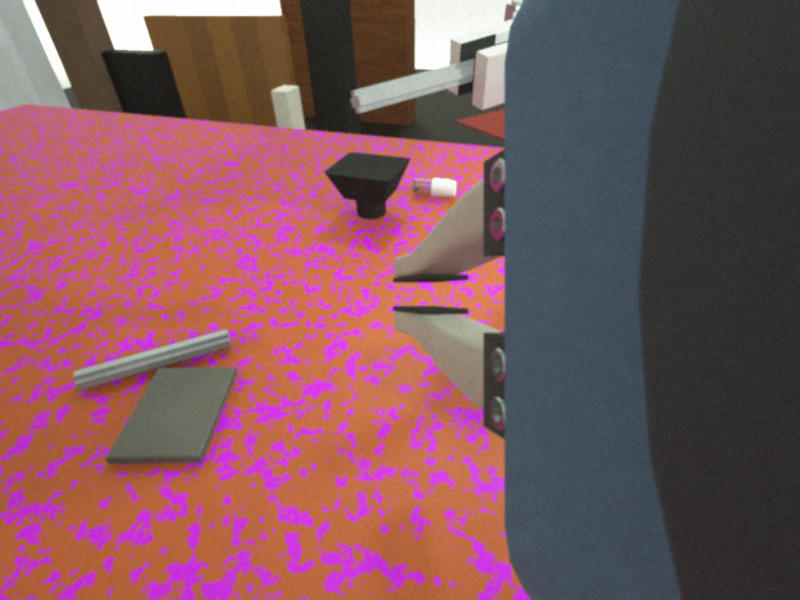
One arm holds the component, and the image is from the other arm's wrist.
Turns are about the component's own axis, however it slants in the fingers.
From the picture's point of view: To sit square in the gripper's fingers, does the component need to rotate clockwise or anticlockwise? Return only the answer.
clockwise

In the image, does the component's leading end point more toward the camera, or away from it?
toward

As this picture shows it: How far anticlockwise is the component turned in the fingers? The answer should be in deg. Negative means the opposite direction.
27

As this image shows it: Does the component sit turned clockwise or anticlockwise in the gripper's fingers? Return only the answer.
anticlockwise

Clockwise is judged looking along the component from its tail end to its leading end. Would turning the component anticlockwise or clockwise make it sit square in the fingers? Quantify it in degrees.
anticlockwise, 27°
